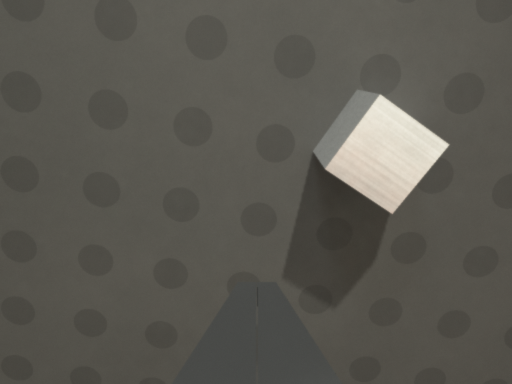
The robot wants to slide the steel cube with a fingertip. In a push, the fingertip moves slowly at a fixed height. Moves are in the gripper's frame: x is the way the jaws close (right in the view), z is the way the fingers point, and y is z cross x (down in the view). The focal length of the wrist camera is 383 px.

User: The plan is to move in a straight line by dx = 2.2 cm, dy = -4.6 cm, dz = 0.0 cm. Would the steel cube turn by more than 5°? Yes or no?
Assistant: Yes

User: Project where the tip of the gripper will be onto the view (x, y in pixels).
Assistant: (331, 156)

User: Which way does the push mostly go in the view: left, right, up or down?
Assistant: up

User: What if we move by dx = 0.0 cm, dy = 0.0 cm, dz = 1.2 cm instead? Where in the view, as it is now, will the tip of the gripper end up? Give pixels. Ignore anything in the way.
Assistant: (256, 272)
